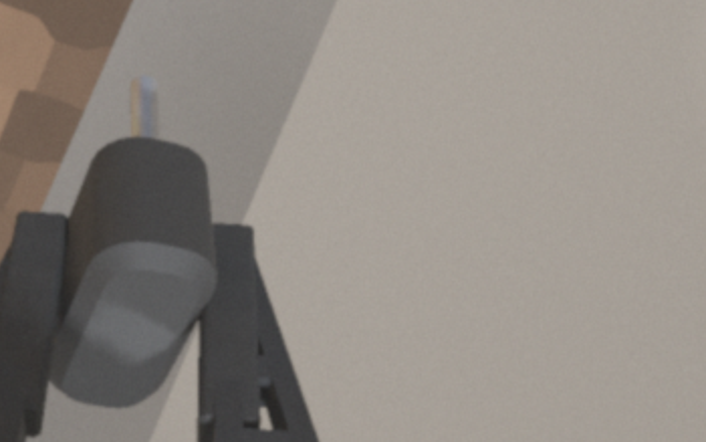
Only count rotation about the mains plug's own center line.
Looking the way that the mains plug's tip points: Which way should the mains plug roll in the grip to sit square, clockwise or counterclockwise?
counterclockwise

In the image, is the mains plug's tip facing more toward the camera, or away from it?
away
